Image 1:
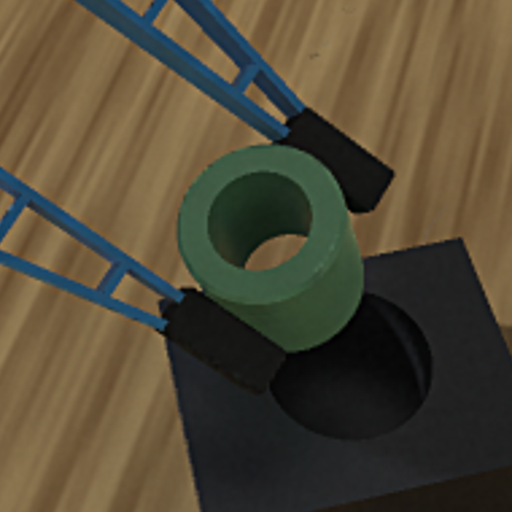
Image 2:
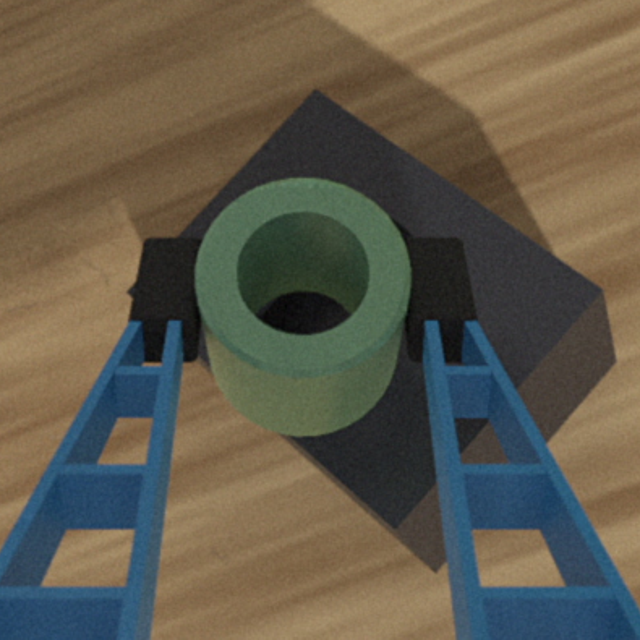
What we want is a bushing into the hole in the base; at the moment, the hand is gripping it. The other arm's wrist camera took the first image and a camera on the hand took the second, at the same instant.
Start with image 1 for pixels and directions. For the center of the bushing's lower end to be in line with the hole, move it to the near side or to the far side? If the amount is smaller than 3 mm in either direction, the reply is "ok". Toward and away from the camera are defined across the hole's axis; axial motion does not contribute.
Near side
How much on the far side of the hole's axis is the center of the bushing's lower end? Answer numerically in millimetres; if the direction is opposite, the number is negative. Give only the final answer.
+7
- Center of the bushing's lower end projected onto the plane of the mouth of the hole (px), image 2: (330, 380)
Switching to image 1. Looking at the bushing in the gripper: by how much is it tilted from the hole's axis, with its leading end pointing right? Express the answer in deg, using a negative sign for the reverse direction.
+9
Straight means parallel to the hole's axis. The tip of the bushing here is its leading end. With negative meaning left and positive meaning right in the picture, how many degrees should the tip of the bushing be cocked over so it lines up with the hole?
-9°
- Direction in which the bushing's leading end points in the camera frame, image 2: [0.00, 0.39, 0.92]
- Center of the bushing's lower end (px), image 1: (288, 278)
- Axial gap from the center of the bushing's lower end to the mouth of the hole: 15 mm
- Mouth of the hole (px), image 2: (336, 296)
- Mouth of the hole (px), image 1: (348, 361)
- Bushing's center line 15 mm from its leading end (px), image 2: (302, 306)
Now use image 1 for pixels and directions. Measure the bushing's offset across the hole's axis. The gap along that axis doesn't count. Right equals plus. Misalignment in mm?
-11 mm
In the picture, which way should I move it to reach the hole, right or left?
right
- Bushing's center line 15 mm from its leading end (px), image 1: (272, 247)
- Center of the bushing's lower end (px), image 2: (302, 344)
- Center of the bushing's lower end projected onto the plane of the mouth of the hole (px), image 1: (287, 322)
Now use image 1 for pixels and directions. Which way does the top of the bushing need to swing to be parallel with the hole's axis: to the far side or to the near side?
Far side
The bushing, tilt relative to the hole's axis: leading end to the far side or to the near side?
Far side
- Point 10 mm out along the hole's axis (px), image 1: (350, 334)
